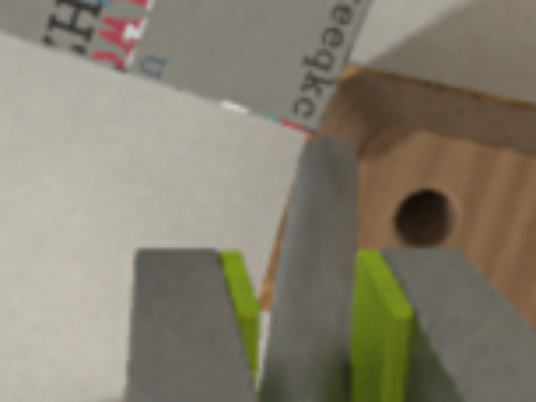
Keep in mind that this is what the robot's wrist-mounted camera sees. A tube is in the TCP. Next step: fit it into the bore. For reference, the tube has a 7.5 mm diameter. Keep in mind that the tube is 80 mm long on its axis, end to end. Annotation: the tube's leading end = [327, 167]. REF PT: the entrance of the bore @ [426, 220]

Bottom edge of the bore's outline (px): [424, 249]
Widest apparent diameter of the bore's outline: 64 px
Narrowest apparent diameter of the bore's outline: 57 px
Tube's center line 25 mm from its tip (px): [321, 229]
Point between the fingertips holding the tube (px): [292, 355]
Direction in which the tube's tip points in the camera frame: [0.18, -0.37, 0.91]
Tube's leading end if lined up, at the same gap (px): [434, 231]
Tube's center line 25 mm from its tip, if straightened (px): [363, 231]
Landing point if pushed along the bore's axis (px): [321, 157]
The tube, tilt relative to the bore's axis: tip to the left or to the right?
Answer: Right
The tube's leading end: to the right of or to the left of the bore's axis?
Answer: Left
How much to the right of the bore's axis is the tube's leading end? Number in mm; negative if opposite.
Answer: -13.6
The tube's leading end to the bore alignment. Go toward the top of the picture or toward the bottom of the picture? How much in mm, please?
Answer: Down, 8.0 mm
